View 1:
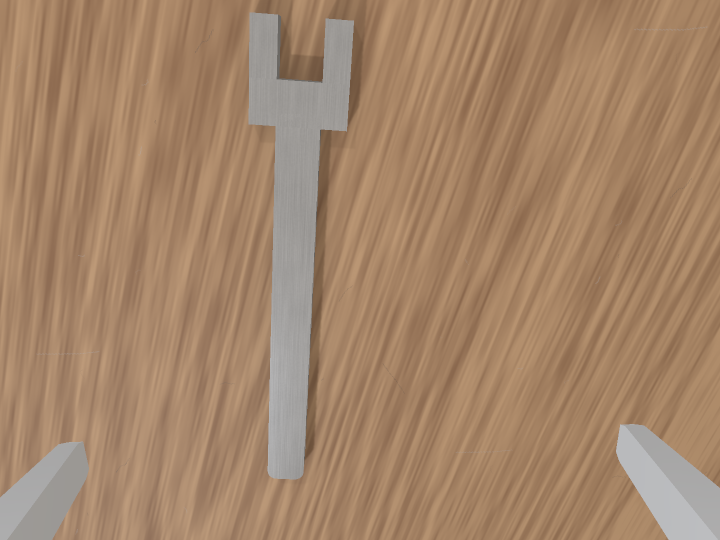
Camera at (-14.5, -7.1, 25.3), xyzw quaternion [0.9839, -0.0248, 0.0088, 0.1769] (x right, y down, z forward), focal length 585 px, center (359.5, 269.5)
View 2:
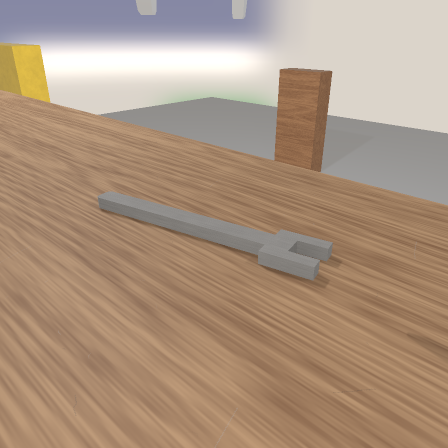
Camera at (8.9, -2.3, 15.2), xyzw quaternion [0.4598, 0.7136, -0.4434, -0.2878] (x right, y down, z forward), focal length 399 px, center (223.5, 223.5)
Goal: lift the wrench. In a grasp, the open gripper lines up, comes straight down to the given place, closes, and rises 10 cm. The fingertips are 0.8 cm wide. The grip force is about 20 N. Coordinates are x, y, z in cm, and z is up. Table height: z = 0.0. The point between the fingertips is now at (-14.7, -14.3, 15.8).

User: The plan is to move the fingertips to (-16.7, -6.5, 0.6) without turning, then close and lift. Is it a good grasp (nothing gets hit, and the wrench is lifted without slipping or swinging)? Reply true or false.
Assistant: false
